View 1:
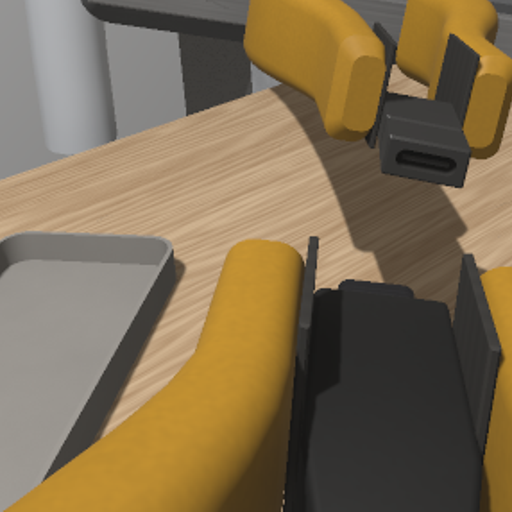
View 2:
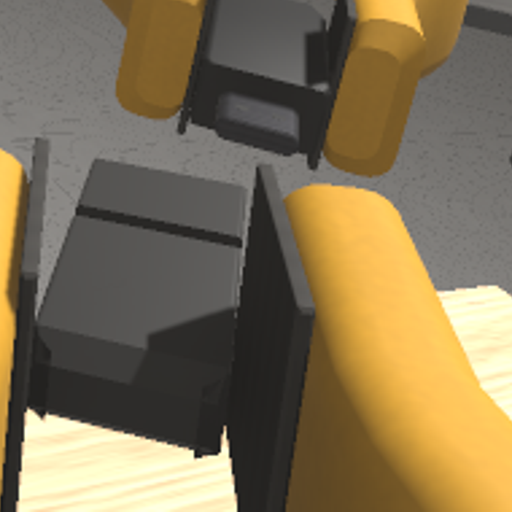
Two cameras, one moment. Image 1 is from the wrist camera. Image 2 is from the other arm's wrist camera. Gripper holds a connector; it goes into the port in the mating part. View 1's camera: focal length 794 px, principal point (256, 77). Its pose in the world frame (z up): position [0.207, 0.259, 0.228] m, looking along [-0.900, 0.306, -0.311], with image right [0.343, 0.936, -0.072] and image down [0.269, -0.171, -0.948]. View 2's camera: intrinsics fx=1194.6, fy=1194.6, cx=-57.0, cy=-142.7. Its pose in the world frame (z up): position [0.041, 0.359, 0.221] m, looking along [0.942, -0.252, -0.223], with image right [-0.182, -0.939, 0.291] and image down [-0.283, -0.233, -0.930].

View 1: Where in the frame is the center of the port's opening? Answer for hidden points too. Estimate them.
(426, 162)
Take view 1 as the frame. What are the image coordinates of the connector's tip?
(375, 291)
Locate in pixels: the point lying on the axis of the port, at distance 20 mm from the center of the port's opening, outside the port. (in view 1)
(441, 224)
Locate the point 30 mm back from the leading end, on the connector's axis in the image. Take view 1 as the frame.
(386, 500)
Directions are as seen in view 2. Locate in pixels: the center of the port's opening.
(165, 204)
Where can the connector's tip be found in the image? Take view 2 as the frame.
(256, 137)
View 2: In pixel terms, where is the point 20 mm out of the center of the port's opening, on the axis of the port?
(187, 101)
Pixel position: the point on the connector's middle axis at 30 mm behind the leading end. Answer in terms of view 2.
(264, 32)
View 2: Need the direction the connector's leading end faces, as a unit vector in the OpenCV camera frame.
[-0.28, 0.21, -0.94]
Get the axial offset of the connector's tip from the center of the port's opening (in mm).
27.7 mm
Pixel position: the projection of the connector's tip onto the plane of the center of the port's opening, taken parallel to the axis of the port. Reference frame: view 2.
(244, 290)
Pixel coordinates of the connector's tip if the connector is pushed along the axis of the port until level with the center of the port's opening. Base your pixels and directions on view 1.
(370, 191)
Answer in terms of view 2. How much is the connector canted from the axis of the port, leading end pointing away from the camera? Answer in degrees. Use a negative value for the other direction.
0
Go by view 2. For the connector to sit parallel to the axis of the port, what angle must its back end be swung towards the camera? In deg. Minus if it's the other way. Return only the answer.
0
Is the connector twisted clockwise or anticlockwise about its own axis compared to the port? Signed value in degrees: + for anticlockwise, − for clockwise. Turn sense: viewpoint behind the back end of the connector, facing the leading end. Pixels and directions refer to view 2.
6
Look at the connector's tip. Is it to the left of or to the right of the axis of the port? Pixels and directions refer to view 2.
Right
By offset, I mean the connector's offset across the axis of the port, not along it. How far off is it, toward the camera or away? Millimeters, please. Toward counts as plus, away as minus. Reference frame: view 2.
-5.8 mm
